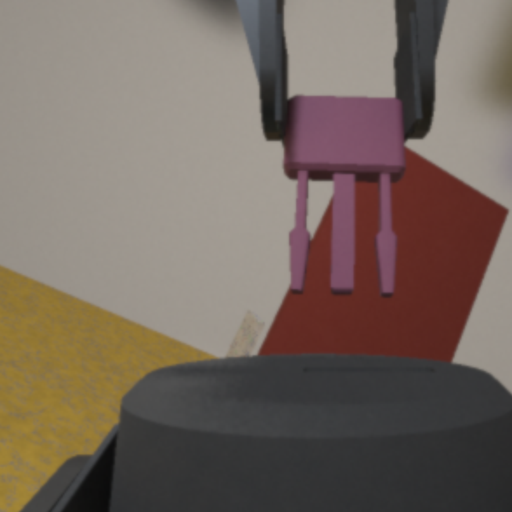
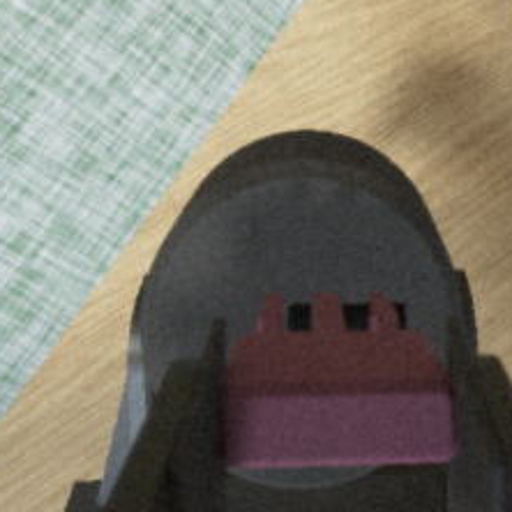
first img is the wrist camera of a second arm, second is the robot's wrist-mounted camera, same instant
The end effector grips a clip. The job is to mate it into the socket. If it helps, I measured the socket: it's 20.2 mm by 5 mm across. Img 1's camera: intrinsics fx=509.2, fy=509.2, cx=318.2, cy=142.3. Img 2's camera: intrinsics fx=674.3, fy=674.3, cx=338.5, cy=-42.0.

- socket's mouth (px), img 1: (368, 369)
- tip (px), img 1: (341, 293)
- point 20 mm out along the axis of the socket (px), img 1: (365, 238)
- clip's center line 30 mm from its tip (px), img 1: (344, 140)
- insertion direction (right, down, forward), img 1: [0.00, 0.96, -0.29]
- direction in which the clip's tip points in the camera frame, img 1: [-0.04, 0.89, -0.45]
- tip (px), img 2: (325, 307)
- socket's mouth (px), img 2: (347, 318)
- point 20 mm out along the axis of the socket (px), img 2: (352, 389)
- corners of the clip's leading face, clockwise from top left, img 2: (267, 293), (382, 291), (383, 322), (267, 324)
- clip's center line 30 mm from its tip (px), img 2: (334, 389)
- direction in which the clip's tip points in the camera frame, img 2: [-0.05, 0.21, 0.98]
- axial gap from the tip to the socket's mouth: 11 mm
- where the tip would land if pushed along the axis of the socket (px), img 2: (325, 275)
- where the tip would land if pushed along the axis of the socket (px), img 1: (342, 364)

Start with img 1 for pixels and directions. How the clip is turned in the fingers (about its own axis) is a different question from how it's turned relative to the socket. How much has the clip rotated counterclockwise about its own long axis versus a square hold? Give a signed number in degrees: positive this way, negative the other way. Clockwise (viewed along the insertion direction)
0

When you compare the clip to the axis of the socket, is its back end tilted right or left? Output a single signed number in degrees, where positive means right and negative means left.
1

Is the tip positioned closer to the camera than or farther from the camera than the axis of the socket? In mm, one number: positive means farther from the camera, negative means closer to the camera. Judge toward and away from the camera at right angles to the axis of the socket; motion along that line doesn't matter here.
7

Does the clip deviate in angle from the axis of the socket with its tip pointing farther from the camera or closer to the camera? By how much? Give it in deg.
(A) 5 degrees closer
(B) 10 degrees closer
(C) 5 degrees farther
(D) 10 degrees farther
B

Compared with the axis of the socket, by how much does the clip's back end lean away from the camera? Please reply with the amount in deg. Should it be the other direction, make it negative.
10

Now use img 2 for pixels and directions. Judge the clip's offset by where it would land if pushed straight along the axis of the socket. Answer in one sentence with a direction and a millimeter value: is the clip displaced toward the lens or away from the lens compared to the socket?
It is displaced 7 mm toward the lens.
